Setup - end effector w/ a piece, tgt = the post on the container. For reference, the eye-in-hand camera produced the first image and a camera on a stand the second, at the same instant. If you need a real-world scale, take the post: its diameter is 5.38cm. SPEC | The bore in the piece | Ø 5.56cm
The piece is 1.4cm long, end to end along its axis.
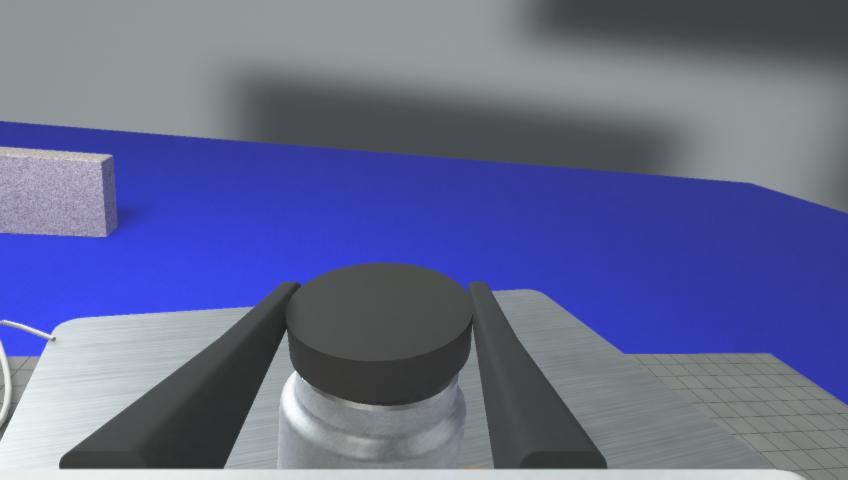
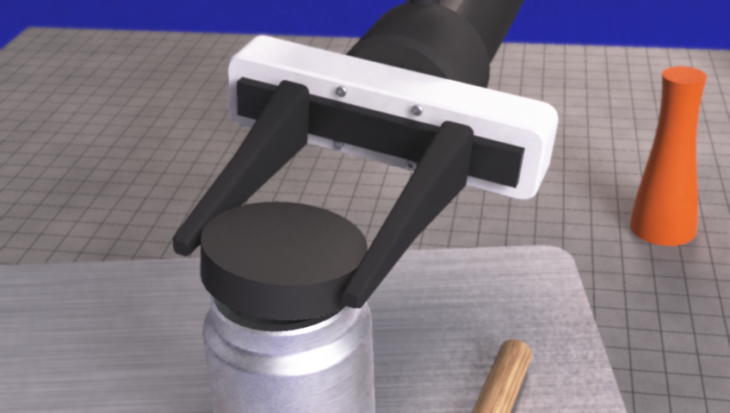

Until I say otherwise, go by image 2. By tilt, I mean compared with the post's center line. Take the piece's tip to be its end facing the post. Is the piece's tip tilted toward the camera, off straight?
Yes.

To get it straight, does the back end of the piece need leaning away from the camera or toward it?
Toward the camera

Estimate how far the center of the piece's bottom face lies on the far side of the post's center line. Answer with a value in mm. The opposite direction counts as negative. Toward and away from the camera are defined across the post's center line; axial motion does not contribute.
-0.2

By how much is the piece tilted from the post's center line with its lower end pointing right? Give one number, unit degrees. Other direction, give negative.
-8

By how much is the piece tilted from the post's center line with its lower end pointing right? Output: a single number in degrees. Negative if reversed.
-8

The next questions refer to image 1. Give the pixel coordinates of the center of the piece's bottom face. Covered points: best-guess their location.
(381,340)

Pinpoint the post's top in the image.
(379,357)

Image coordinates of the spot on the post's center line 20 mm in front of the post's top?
(385,303)

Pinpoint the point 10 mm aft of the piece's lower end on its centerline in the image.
(380,314)

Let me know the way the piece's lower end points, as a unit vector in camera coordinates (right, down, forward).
[-0.02, 0.91, 0.40]

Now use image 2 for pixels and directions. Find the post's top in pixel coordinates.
(284,287)

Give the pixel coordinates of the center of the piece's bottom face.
(282,274)

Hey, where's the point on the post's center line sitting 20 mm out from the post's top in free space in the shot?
(280,241)

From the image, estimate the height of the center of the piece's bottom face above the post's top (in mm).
6.2 mm

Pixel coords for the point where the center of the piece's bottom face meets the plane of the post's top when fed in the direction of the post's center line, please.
(283,288)

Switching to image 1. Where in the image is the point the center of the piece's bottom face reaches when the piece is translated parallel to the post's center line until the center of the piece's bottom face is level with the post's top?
(379,357)
